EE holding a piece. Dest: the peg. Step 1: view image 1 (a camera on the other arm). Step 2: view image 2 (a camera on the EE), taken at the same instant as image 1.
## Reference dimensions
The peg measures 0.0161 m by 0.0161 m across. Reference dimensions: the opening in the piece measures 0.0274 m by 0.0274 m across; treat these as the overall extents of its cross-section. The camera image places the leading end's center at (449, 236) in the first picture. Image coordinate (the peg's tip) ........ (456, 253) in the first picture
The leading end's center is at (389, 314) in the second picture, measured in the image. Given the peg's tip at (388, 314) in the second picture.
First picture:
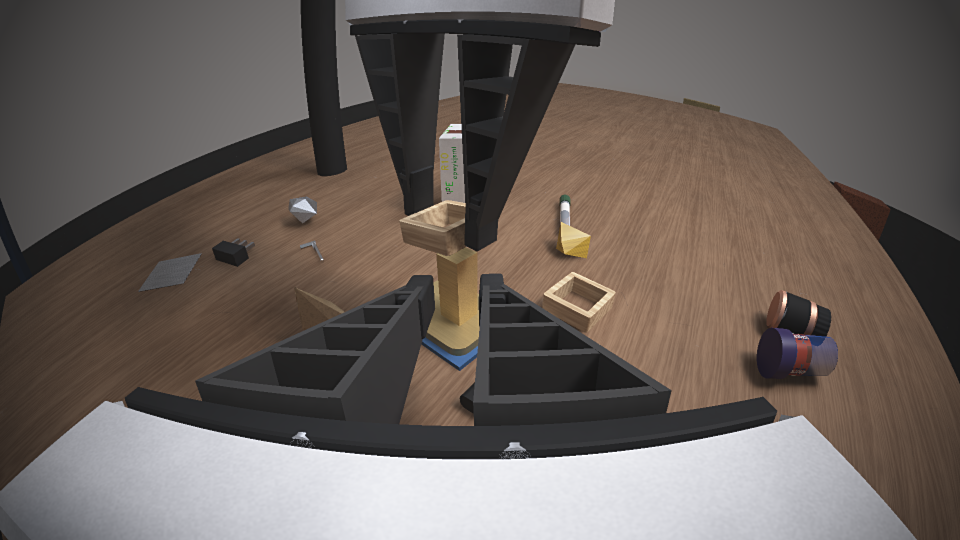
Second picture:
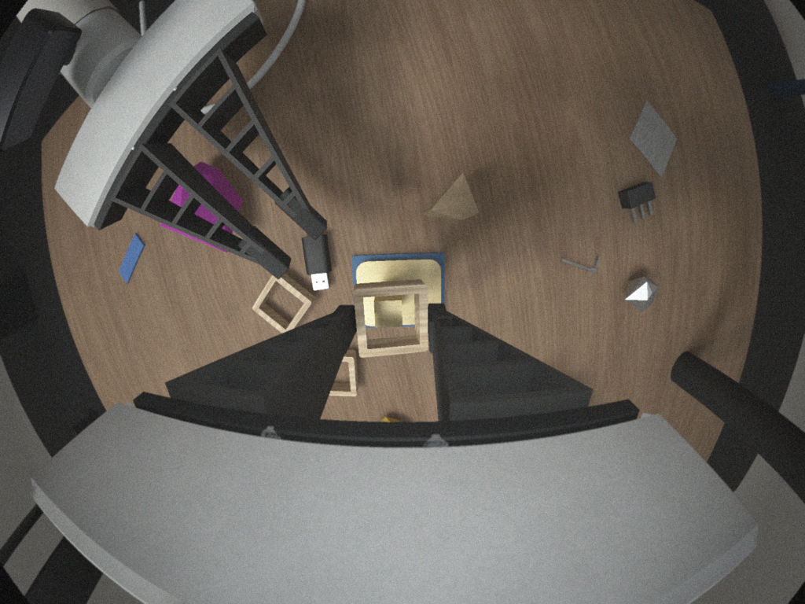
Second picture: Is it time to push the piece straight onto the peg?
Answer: No. Swing the piece's tail end 8° to the left, pivoting on its leading end. Move the piece 4 mm further from the camera. Then slide it straight on.
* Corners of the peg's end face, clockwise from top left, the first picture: (436, 253), (456, 242), (477, 252), (456, 264)
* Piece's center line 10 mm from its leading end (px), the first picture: (446, 219)
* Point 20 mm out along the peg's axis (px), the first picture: (455, 220)
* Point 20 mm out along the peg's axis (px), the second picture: (387, 326)
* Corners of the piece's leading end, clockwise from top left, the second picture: (353, 283), (422, 278), (422, 341), (358, 347)
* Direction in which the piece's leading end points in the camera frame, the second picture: [-0.18, -0.27, 0.95]
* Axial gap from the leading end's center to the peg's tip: 12 mm
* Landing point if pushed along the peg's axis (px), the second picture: (390, 307)
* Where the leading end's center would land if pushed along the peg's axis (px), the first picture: (450, 255)

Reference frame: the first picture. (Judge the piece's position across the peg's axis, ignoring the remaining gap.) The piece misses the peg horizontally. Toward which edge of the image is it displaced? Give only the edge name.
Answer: left

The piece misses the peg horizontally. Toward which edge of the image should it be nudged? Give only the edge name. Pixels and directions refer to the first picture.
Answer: right

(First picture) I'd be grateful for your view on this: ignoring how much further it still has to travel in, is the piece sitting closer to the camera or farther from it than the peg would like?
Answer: closer
